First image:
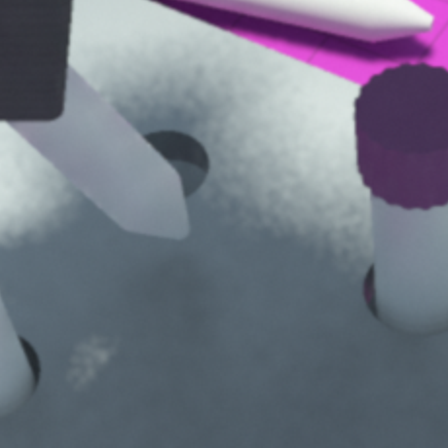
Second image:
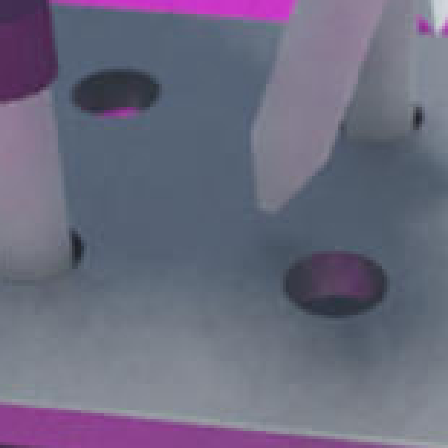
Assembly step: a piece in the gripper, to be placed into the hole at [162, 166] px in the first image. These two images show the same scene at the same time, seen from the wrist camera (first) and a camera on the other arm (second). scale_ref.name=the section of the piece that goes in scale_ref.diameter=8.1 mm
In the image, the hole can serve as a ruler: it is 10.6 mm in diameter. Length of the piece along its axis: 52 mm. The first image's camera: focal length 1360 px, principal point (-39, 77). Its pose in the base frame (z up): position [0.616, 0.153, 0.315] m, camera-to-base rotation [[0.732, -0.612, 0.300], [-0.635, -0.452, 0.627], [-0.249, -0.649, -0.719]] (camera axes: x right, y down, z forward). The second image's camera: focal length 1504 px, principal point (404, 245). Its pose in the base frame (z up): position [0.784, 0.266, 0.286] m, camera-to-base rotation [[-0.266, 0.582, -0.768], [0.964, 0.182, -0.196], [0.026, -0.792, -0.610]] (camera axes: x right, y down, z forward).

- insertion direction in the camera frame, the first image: [0.25, 0.65, 0.72]
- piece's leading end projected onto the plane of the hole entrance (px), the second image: (269, 230)

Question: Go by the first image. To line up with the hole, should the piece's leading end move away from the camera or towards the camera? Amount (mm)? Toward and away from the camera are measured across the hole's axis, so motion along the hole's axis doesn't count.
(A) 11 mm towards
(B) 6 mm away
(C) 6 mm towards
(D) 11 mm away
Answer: D

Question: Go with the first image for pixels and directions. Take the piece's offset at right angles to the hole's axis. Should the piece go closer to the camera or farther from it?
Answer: Farther
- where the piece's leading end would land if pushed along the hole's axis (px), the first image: (185, 245)
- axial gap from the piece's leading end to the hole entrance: 3 mm
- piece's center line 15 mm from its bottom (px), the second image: (313, 77)
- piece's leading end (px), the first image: (181, 230)

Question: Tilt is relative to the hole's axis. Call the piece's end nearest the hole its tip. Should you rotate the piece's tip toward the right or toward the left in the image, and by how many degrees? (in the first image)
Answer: Toward the left, 22°

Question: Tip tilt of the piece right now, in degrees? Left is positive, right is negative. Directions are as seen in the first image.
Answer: -22°
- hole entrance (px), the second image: (335, 283)
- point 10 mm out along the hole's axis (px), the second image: (335, 202)
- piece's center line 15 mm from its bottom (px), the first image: (107, 159)
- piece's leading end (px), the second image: (268, 208)
